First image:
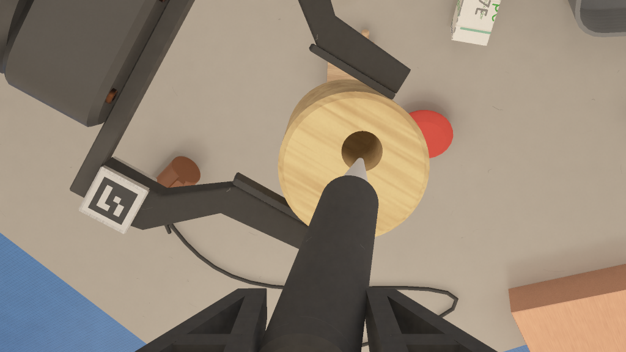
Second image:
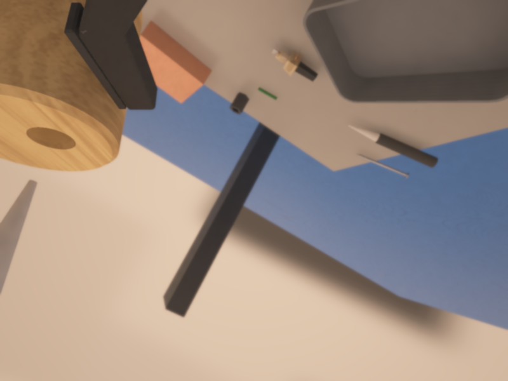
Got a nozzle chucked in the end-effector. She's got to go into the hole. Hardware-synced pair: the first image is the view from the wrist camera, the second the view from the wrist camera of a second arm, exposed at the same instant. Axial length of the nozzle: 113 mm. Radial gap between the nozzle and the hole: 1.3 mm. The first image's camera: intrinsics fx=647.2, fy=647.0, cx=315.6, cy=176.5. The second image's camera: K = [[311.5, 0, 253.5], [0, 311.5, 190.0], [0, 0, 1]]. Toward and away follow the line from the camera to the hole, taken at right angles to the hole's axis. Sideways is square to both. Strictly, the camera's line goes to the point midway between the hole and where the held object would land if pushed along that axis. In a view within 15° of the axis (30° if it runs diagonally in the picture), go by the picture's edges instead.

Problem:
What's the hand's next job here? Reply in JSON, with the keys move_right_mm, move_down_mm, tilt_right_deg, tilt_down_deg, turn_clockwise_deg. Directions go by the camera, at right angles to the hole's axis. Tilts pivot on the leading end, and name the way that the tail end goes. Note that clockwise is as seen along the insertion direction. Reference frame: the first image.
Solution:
{"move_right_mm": 1.5, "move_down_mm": -0.3, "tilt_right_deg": 7, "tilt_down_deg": -3, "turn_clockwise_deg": 0}

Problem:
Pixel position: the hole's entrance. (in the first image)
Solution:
[362, 151]

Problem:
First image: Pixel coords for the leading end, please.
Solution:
[360, 161]

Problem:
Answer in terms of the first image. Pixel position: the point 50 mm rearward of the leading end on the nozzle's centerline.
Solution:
[345, 218]

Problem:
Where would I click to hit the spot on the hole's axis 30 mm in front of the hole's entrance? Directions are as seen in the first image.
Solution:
[369, 171]

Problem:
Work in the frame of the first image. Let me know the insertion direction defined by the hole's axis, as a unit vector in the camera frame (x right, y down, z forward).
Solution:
[0.00, -0.21, 0.98]

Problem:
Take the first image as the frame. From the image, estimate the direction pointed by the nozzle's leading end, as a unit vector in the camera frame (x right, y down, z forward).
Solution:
[0.13, -0.27, 0.95]

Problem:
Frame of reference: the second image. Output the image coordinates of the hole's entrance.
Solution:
[51, 139]

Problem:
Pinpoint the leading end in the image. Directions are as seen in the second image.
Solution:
[33, 181]

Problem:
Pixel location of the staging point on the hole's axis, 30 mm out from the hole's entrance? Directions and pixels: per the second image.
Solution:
[24, 236]

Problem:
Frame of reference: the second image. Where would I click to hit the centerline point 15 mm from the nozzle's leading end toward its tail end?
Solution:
[8, 231]

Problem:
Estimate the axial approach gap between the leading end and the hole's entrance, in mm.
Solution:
14.5 mm

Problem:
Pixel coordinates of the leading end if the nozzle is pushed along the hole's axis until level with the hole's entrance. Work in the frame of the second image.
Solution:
[46, 137]

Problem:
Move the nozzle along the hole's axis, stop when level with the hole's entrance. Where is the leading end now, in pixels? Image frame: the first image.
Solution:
[357, 152]
